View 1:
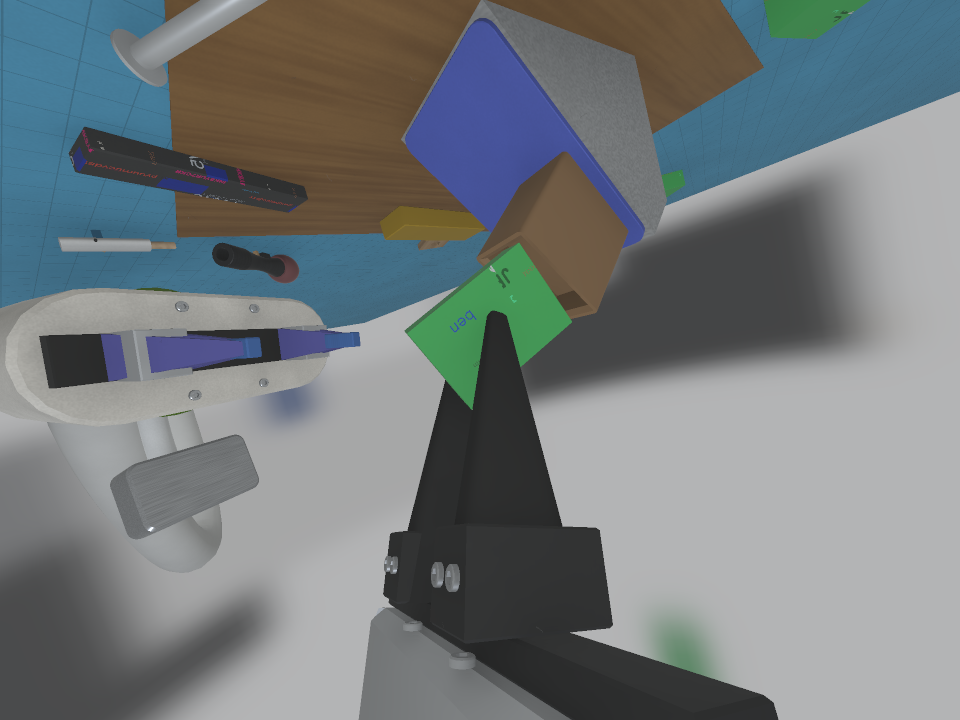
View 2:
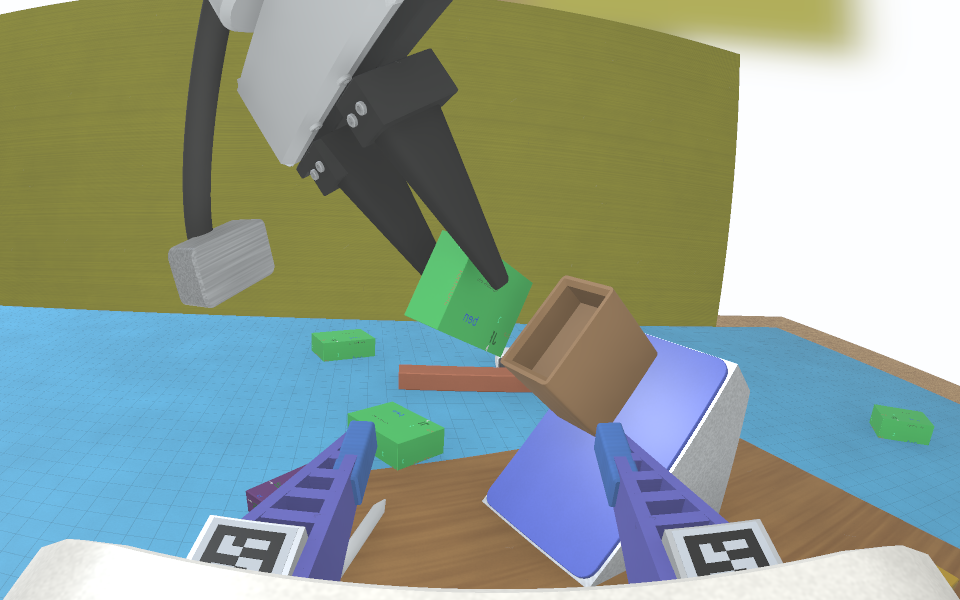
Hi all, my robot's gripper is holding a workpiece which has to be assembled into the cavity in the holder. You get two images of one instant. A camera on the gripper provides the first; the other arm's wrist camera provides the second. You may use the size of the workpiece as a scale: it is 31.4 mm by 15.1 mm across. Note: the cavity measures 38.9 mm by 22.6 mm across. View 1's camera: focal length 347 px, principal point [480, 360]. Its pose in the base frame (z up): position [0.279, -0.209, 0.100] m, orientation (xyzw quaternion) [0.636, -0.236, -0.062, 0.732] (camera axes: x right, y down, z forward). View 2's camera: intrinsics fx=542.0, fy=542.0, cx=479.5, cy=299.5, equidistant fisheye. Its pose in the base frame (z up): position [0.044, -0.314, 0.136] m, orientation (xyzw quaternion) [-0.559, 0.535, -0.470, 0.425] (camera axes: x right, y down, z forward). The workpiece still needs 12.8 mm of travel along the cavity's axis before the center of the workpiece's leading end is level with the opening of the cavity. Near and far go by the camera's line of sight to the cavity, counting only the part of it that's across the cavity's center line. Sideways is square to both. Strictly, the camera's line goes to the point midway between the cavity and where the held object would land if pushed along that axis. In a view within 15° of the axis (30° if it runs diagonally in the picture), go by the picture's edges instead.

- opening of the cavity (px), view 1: [535, 284]
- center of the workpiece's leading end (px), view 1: [537, 285]
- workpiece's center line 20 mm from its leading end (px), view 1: [493, 322]
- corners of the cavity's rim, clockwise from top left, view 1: [485, 261], [521, 241], [586, 308], [546, 318]
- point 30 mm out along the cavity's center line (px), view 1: [505, 345]
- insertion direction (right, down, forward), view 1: [0.43, -0.83, 0.36]
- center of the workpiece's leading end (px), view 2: [501, 314]
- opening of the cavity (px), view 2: [555, 326]
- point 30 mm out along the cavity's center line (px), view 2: [513, 277]
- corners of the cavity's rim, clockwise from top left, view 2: [564, 282], [603, 293], [545, 375], [509, 357]
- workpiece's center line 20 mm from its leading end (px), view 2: [476, 299]
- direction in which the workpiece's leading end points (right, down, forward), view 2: [0.48, 0.29, 0.83]
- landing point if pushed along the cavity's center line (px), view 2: [519, 332]
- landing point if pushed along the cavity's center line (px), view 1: [550, 258]
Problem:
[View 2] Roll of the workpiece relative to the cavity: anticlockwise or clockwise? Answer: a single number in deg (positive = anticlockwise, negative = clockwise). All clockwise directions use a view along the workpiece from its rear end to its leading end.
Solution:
4.9
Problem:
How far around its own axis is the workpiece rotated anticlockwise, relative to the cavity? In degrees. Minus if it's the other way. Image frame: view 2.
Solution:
4.9
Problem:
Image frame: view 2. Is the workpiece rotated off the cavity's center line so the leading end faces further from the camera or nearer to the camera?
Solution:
further
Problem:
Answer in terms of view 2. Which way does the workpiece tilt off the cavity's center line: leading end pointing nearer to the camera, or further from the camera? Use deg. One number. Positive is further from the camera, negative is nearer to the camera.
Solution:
24.5
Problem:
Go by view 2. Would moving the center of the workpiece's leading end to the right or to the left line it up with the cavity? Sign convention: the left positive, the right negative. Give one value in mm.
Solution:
-12.5
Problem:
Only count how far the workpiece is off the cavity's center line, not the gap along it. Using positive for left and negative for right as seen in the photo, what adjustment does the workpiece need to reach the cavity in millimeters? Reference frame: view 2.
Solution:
-12.5 mm
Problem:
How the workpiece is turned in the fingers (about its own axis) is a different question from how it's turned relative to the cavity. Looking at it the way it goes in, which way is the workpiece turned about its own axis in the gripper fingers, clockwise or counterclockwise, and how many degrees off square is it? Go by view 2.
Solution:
19.0° clockwise
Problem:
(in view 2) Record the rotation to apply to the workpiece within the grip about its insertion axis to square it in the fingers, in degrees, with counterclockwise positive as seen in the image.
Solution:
+19.0°
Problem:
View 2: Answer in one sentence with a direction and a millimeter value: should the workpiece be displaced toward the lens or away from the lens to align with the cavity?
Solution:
It should be displaced 12.7 mm toward the lens.
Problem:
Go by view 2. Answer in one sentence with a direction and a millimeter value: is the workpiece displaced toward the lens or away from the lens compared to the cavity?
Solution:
It is displaced 12.7 mm away from the lens.
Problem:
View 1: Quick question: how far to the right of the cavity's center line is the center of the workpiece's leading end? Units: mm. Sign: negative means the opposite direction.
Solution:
0.5
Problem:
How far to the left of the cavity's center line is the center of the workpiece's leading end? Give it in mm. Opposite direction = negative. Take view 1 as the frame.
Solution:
-0.5
